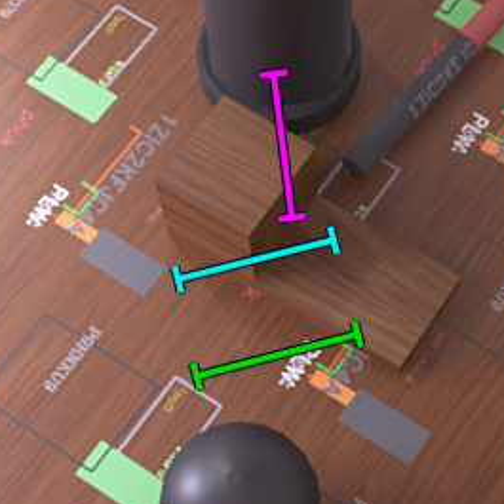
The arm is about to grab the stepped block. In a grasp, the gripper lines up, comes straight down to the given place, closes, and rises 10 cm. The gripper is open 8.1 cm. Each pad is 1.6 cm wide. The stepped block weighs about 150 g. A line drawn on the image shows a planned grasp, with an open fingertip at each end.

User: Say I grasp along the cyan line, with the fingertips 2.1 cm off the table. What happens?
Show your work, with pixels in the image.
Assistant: Open fingertips: (178, 279) and (333, 239)
Way in: clear.
The fingers overlap it by 4.0 cm from their tips.
They meet a corner or a slope.
That's too steep for friction to hold.
Answer: It slips out as the fingers close.
